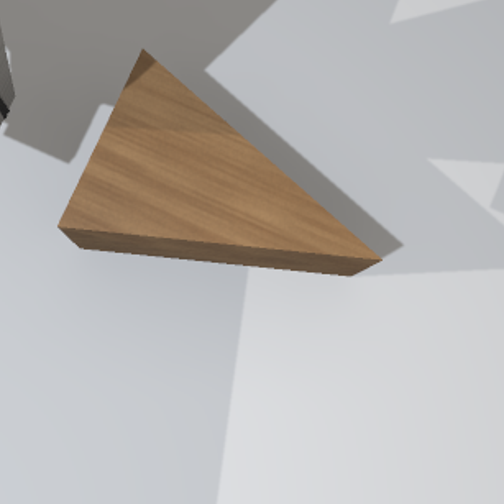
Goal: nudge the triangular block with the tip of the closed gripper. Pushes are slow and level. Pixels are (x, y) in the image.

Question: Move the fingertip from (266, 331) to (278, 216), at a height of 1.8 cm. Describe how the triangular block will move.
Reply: It slides, and turns counterclockwise by about 30° (seen from above).
